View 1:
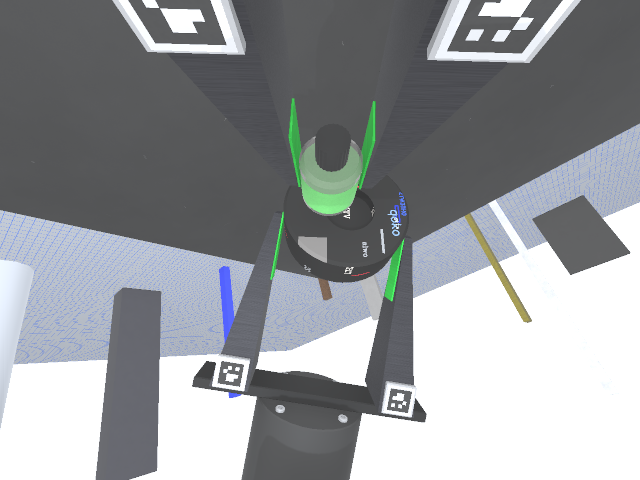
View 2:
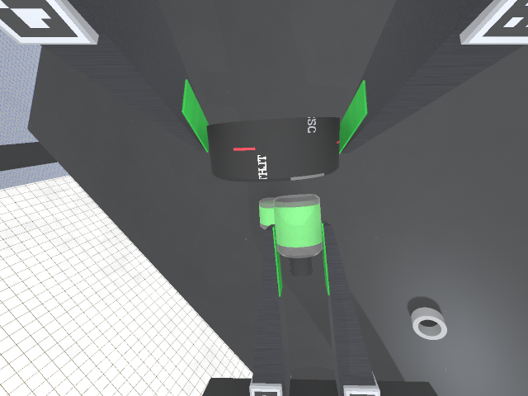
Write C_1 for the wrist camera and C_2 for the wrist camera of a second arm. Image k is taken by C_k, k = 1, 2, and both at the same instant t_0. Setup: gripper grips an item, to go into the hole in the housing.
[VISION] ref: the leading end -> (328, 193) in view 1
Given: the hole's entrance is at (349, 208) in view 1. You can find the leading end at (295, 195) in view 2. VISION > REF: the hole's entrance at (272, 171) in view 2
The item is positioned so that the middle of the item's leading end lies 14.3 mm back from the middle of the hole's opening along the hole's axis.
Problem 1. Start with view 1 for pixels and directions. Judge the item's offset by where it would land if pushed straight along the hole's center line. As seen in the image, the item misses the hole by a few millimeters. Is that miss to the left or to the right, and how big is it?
To the left, 12 mm
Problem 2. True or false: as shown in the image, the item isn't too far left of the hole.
False
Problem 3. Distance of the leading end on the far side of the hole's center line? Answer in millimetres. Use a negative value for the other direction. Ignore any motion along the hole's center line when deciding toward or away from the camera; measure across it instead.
-4
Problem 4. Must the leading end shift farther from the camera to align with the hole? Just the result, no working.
yes
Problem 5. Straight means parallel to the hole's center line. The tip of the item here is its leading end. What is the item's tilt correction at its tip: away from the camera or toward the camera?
The tip needs 10° toward the camera.
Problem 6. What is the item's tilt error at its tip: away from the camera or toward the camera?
The tip is off by 10° away from the camera.
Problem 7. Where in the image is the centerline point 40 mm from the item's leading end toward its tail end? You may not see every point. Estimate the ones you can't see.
(332, 145)
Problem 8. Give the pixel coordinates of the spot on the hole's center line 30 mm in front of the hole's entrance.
(359, 172)
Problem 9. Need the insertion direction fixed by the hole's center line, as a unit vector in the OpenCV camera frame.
[-0.07, 0.44, 0.89]
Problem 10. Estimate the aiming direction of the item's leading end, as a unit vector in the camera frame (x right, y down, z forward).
[-0.01, 0.29, 0.96]
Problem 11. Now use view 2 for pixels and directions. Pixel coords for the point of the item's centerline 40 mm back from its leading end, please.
(300, 265)
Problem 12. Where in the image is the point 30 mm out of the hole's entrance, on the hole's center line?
(274, 221)
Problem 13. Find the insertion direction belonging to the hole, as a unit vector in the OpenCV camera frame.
[-0.06, -0.97, -0.24]
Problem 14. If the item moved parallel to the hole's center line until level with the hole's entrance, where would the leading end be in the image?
(295, 170)
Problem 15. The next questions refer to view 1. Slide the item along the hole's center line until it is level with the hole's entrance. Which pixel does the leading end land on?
(325, 208)
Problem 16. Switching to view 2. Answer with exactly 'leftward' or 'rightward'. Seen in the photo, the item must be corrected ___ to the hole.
leftward
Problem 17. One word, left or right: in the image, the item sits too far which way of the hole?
right
